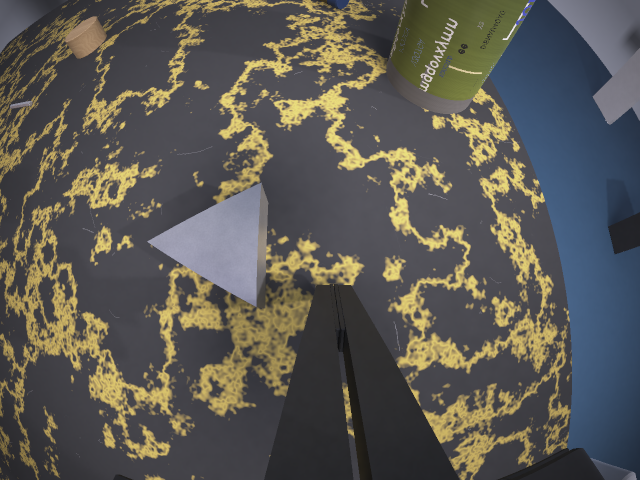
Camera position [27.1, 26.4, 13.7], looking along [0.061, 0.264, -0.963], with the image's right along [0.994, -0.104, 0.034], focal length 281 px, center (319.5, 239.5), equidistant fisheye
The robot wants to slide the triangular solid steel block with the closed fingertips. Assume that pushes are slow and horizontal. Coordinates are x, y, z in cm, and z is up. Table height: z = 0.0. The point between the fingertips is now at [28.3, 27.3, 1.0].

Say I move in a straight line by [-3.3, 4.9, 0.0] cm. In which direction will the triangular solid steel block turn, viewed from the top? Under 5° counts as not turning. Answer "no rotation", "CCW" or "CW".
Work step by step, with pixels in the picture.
The push goes from [333, 294] to [255, 200].
In the picture, it goes mostly up.
The center of mass is at [224, 247].
The push's line passes right of the center of mass.
Pushing up, right of the center of mass, turns it counterclockwise.
Answer: CCW
